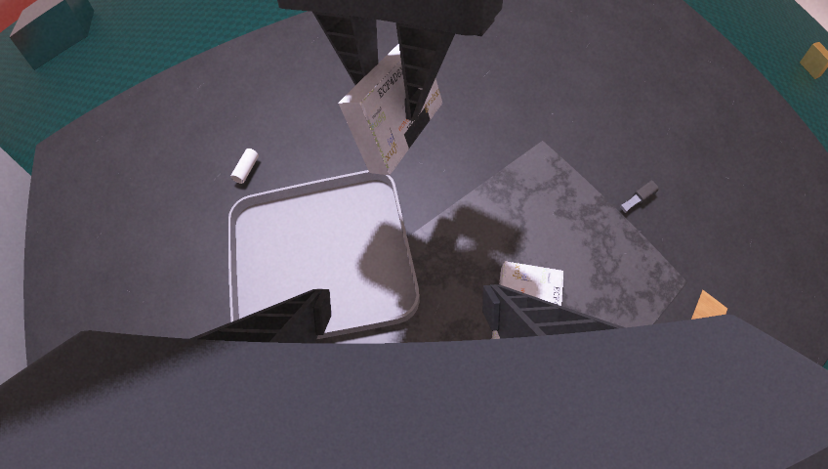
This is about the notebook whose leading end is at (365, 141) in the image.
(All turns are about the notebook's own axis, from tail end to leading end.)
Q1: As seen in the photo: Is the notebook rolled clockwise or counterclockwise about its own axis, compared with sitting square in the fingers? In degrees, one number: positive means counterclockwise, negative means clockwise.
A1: 15

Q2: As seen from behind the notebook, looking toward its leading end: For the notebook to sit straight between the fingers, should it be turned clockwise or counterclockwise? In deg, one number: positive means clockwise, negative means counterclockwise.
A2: -15
